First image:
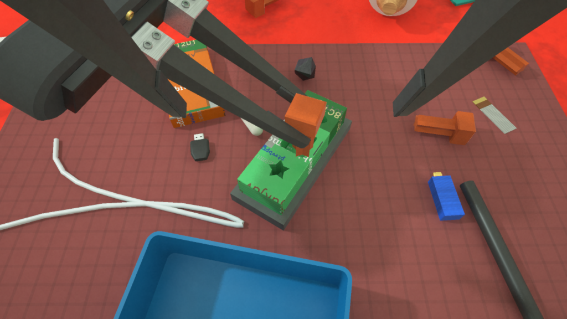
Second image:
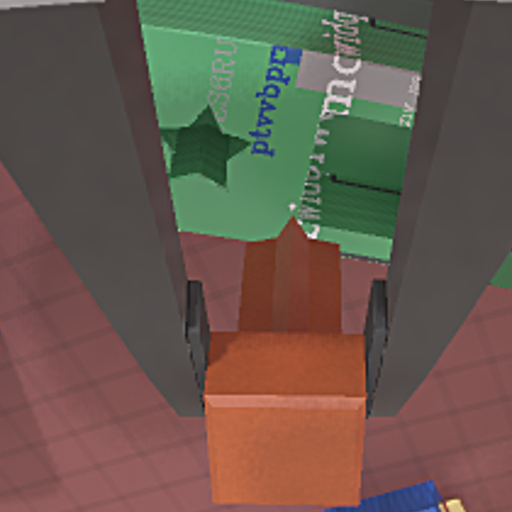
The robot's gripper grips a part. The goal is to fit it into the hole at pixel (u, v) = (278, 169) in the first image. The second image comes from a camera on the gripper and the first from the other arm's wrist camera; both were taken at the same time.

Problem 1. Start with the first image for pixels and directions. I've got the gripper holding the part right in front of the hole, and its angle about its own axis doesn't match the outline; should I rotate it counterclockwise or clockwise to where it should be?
Rotate it 11° clockwise.

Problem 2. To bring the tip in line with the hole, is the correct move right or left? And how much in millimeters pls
left, 16.5 mm

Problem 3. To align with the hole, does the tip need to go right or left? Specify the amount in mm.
left, 16.5 mm

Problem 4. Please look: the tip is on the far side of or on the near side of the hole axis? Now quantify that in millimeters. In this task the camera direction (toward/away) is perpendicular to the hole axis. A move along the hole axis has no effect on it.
far side, 9.5 mm

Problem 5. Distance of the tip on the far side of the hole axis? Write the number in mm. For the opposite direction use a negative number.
9.5
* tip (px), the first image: (302, 149)
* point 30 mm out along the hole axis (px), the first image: (277, 145)
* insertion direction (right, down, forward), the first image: [0.00, 0.52, 0.85]
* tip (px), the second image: (293, 255)
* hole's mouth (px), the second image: (201, 150)
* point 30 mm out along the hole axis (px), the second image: (181, 258)
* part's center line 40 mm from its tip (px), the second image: (285, 437)
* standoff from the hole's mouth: 11.3 mm
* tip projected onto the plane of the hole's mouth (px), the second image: (294, 216)
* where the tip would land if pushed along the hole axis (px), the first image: (301, 158)

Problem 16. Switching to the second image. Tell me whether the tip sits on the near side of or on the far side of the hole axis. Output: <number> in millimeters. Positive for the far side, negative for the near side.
10.6
